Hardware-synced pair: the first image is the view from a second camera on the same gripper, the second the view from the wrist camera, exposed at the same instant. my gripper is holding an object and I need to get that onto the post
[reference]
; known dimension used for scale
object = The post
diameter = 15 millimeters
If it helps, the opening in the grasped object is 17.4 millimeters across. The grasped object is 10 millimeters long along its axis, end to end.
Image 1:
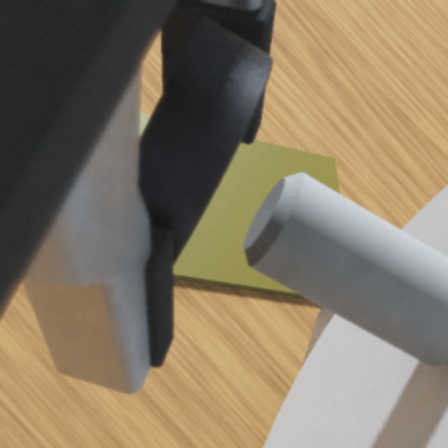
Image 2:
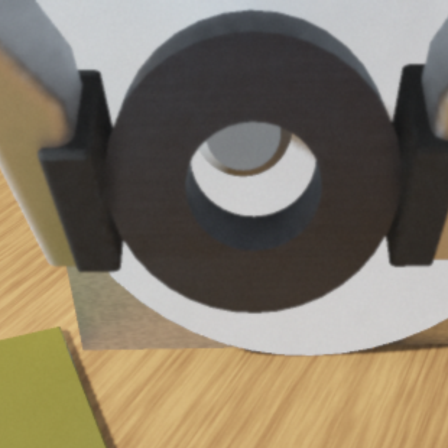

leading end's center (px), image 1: [202, 187]
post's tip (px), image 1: [263, 213]
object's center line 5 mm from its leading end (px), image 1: [170, 170]
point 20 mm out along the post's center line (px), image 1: [140, 143]
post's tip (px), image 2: [242, 133]
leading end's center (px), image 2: [253, 158]
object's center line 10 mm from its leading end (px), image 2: [253, 188]
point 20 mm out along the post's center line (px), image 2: [242, 190]
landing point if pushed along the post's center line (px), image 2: [252, 133]
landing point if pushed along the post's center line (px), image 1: [261, 221]
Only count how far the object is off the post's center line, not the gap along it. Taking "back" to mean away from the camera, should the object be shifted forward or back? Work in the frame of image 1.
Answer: back
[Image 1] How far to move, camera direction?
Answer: 1 mm away from the camera.
